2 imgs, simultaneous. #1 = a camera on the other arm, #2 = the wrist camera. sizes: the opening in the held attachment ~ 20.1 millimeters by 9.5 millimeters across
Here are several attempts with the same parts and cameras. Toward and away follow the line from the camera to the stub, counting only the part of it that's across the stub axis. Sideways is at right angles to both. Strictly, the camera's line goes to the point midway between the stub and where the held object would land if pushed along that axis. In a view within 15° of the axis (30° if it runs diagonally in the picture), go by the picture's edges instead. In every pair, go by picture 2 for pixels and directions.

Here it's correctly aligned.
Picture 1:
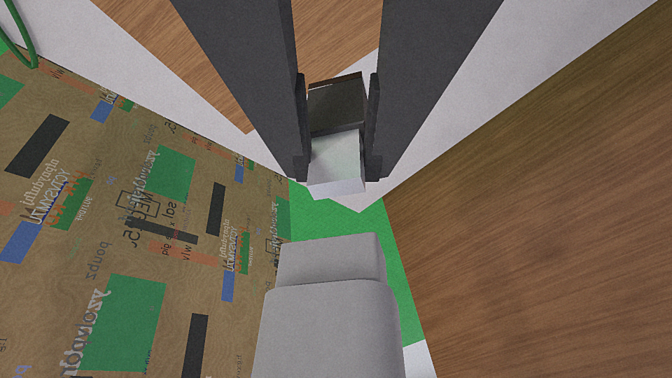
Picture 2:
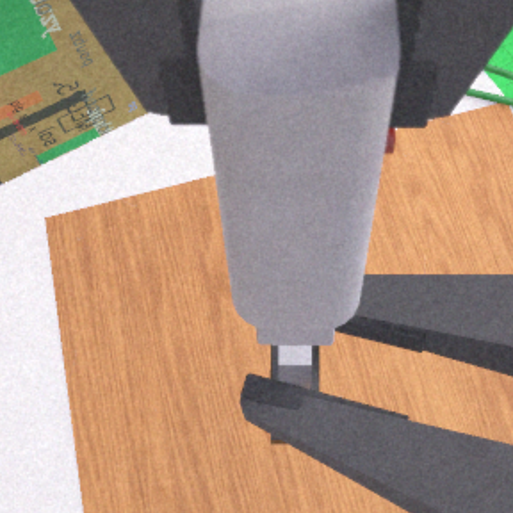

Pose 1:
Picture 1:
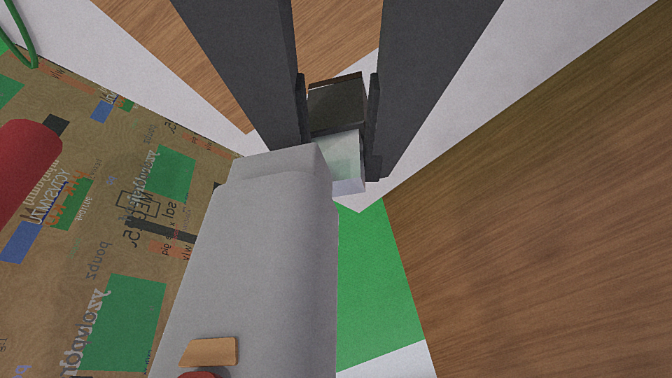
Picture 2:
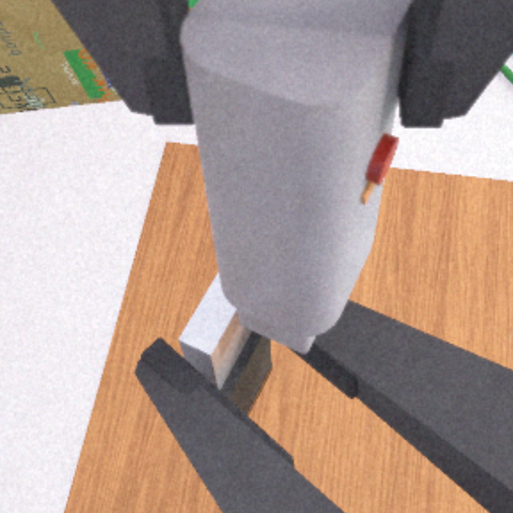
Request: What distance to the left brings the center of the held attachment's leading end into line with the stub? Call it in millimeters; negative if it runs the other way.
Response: 19
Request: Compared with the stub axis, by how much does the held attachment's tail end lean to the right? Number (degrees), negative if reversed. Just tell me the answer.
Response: 0
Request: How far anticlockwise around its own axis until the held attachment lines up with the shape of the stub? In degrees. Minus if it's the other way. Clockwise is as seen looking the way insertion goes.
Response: -1
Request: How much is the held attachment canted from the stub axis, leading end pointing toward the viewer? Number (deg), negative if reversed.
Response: 0

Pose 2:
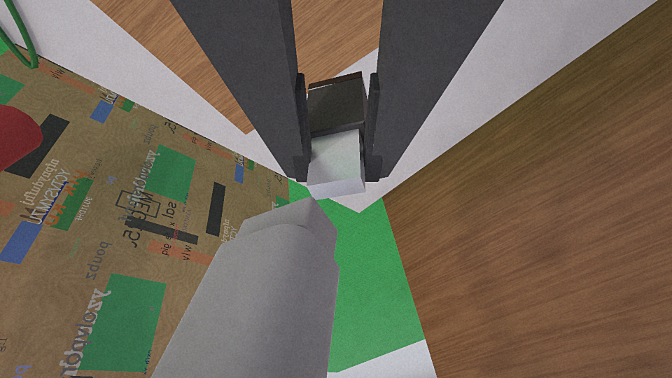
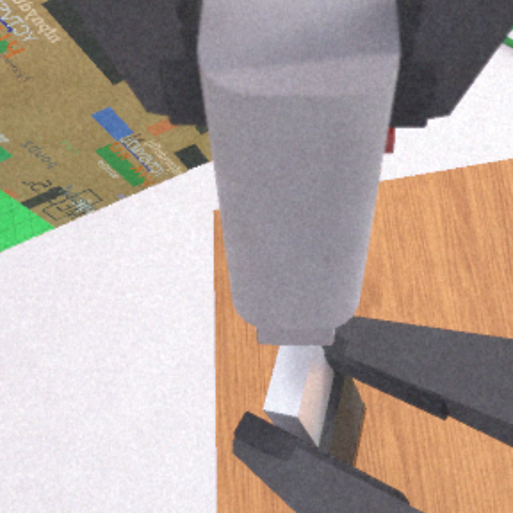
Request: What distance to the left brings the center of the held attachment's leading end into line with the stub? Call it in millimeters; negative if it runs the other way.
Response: 10
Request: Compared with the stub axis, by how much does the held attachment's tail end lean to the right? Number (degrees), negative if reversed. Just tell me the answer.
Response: 11
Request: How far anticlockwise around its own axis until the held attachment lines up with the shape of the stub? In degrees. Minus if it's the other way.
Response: -14
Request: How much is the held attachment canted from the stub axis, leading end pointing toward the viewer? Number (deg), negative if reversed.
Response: -7

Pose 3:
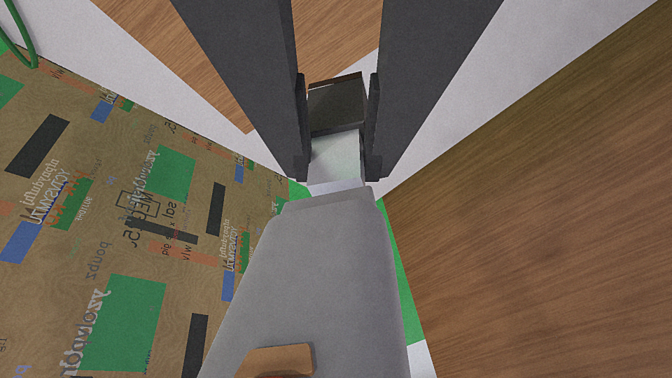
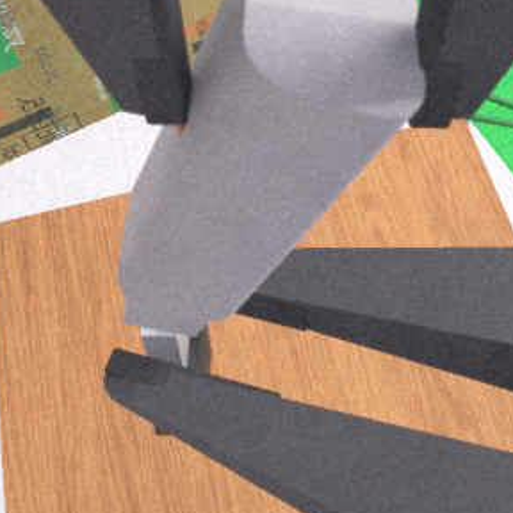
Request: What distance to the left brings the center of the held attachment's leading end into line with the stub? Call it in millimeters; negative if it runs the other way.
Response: 2
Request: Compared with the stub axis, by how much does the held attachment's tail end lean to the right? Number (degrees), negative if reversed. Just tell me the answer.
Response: 19
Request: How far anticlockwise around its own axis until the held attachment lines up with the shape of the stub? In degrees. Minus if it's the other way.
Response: 0
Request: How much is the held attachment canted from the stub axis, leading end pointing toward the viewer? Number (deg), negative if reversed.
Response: -10

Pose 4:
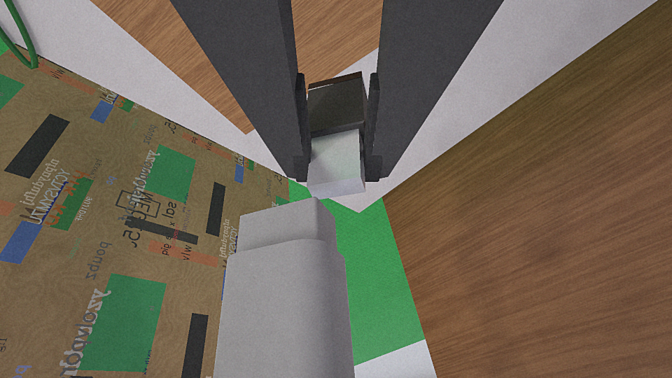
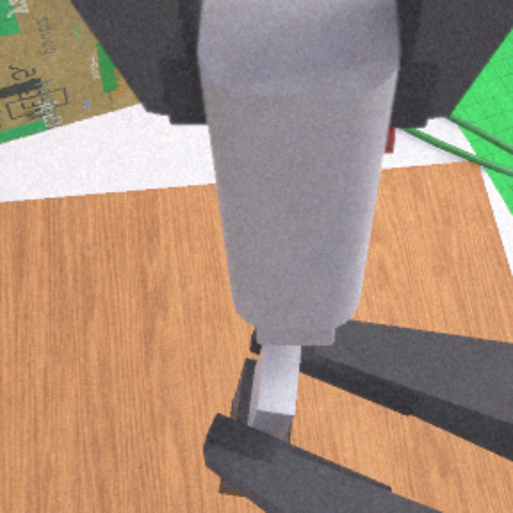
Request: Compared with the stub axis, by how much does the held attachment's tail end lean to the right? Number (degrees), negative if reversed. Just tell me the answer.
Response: -8
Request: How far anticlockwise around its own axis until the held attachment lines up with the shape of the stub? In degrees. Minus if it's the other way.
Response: -5
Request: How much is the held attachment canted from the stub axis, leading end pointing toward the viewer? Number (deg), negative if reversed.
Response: -5

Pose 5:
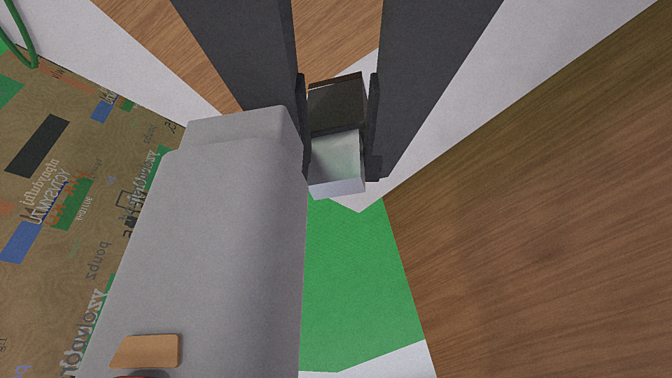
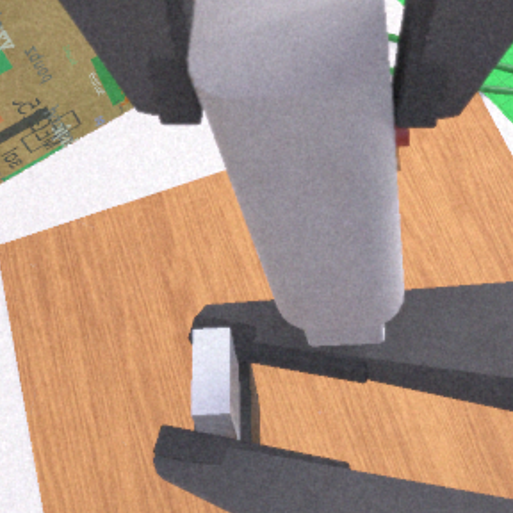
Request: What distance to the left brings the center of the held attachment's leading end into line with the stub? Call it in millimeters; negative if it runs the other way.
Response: 32
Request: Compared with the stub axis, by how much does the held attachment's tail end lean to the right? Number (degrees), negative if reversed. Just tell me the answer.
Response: -6
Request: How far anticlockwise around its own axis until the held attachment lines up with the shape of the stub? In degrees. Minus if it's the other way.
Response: 4
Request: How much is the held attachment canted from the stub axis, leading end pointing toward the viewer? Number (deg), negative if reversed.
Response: 1
